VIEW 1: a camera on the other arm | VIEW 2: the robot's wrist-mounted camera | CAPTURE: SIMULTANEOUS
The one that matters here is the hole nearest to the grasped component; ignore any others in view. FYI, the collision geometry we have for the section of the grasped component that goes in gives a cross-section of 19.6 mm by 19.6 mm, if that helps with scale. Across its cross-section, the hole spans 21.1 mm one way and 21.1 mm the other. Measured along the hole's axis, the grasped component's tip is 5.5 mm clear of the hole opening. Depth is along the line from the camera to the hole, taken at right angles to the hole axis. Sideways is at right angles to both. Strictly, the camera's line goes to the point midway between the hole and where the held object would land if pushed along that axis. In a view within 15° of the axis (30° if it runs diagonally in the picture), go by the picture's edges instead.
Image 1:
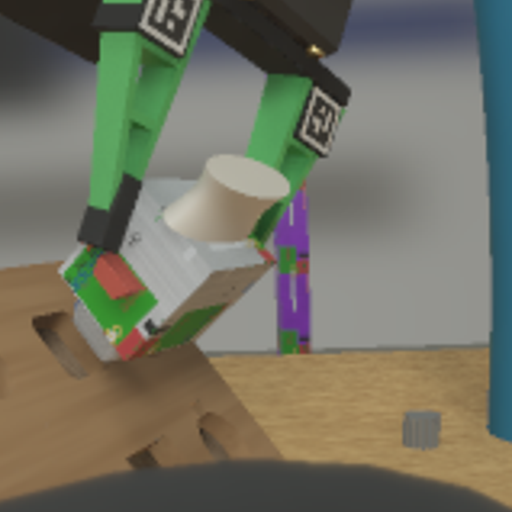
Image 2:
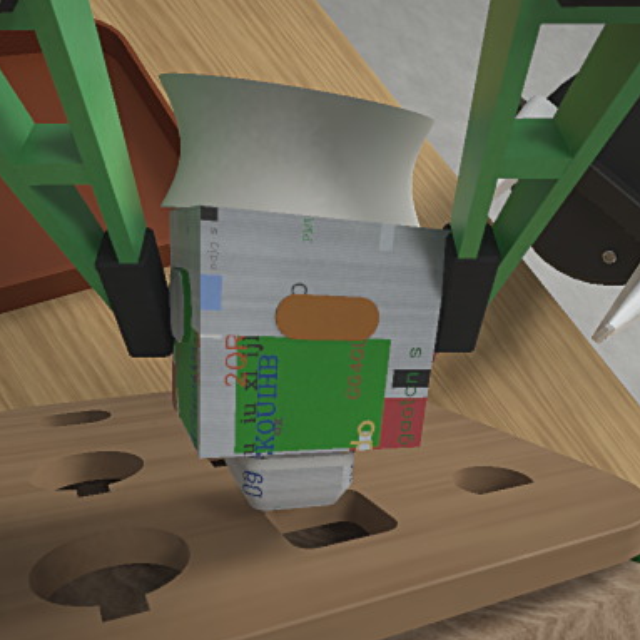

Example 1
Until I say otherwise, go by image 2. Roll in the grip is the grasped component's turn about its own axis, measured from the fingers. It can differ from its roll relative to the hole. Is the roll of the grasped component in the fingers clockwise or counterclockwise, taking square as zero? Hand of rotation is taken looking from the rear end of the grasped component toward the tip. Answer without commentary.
counterclockwise

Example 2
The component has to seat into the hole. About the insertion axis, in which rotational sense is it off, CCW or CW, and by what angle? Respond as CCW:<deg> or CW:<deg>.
CW:4

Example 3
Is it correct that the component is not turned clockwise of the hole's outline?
No

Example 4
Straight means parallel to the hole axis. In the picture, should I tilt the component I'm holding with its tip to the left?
No

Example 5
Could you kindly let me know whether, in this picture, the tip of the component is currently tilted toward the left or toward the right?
The tip is tilted toward the left.

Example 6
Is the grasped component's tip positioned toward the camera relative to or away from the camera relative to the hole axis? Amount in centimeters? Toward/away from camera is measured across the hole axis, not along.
toward, 0.01 cm
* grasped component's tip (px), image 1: (103,336)
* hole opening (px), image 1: (70,344)
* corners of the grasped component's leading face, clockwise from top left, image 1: (69,318), (103,311), (135,354), (103,363)
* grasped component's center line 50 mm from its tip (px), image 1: (221,210)
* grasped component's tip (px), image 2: (284,490)
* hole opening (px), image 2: (328,515)
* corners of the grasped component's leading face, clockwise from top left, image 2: (233,477), (310,472), (340,504), (254,511)
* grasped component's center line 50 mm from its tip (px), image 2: (302,190)
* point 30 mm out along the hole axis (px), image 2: (326,355)
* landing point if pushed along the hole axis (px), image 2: (285,517)
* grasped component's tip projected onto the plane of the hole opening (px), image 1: (90,348)

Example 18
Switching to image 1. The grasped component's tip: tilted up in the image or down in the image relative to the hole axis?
down

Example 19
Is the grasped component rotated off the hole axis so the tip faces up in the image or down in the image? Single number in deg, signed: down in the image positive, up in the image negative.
3

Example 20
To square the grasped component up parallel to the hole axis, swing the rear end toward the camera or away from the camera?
away

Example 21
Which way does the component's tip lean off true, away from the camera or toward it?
Away
